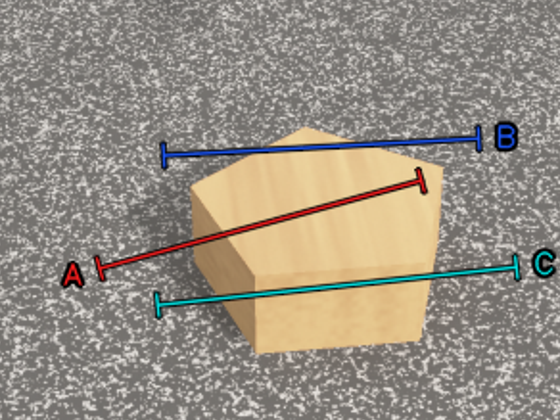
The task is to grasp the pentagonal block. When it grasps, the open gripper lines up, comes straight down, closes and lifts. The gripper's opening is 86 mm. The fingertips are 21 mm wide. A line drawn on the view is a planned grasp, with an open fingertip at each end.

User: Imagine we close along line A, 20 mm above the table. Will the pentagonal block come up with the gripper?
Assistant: No
